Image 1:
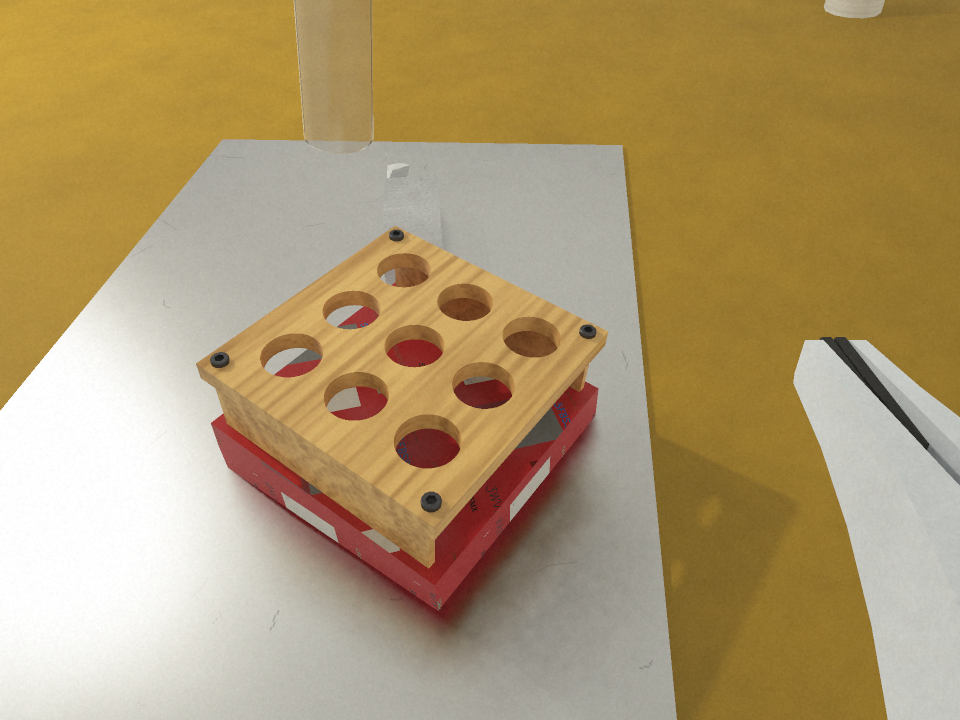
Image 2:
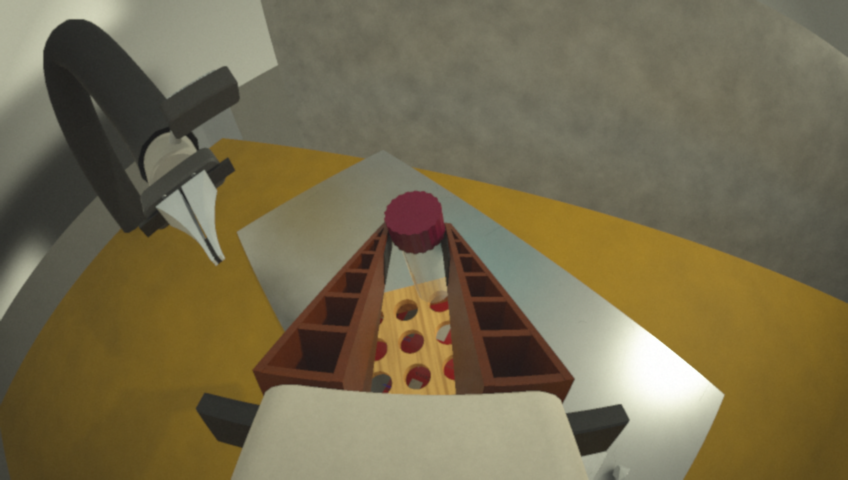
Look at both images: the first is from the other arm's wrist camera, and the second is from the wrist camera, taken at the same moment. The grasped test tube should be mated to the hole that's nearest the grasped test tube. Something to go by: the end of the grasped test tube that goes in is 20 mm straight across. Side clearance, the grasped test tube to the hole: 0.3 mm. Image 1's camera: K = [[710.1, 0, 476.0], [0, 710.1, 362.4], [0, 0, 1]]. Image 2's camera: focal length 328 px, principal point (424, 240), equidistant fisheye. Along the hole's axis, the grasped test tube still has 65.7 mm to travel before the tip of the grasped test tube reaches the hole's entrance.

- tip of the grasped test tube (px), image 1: (339, 140)
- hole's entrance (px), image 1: (351, 309)
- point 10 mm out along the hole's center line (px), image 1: (349, 288)
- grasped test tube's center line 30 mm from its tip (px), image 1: (334, 32)
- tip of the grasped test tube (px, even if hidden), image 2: (433, 288)
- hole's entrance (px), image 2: (447, 332)
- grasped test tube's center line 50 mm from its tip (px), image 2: (419, 238)
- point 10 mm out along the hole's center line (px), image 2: (446, 326)
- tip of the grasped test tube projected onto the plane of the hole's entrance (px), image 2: (448, 334)
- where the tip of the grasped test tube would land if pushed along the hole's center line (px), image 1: (355, 307)

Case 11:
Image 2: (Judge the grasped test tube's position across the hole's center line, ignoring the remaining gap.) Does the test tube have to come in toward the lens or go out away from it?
out

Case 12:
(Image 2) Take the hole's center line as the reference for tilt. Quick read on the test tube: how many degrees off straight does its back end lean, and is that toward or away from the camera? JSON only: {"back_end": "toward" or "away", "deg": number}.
{"back_end": "toward", "deg": 6}

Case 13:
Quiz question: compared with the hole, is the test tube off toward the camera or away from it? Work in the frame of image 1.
Away from it
